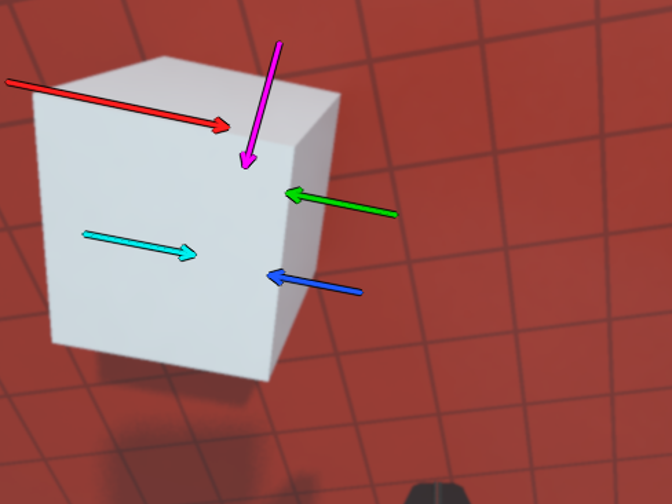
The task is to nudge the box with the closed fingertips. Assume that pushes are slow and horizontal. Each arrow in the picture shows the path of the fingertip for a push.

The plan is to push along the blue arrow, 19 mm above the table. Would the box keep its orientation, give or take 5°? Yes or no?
No
